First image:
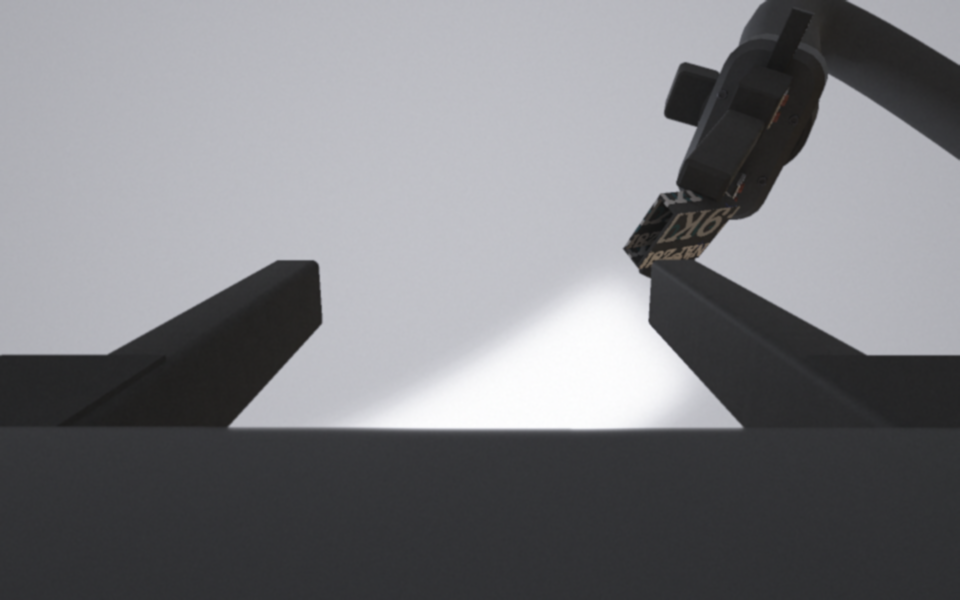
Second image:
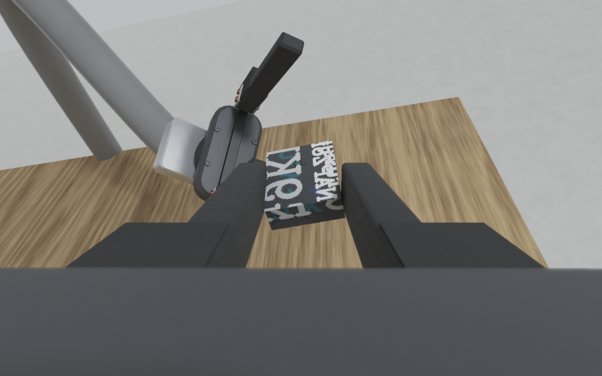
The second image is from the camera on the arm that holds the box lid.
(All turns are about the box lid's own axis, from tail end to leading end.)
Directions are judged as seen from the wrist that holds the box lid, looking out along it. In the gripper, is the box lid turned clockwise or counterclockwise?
Counterclockwise
